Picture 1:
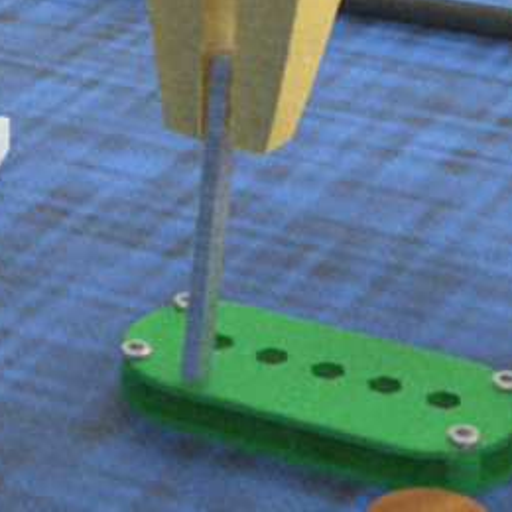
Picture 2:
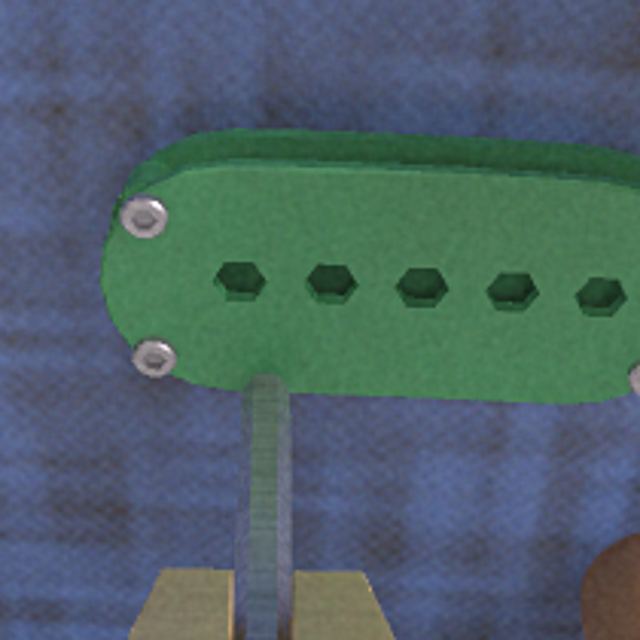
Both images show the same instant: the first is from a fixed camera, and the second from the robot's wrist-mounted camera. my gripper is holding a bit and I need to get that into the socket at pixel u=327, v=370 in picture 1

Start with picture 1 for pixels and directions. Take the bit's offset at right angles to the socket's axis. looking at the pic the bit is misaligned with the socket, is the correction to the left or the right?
to the right
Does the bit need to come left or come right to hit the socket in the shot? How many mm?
Right, 20 mm
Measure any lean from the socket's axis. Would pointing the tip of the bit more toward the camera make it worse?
Yes
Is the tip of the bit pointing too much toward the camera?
Yes
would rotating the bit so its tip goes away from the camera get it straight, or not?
yes
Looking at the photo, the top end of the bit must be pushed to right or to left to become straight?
left
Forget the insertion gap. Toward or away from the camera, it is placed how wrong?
Too much toward the camera
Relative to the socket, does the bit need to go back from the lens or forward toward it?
Back from the lens, 5 mm.
